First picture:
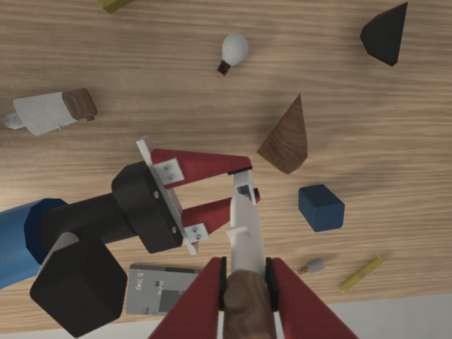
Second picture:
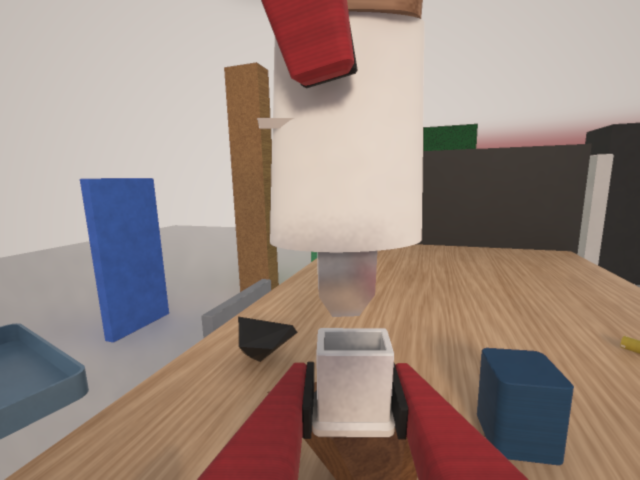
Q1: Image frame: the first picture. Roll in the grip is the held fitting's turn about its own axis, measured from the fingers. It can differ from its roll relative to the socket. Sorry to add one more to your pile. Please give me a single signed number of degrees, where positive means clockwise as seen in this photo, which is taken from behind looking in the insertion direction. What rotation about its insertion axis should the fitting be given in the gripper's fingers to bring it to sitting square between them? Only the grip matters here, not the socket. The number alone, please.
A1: 20

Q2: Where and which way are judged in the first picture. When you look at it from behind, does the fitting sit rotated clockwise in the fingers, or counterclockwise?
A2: counterclockwise

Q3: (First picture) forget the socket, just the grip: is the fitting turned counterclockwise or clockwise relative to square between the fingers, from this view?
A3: counterclockwise

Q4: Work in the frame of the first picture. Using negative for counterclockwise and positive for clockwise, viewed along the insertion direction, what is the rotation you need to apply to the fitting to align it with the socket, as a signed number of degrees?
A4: +4°

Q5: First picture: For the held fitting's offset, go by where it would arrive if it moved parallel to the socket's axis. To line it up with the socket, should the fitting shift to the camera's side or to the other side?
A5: the other side

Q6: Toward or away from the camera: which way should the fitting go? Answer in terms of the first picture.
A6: Away from the camera

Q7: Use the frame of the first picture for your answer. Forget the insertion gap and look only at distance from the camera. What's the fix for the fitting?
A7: Move it away from the camera.

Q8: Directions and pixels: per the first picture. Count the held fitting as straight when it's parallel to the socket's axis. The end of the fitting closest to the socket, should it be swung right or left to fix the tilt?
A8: It should be swung left.
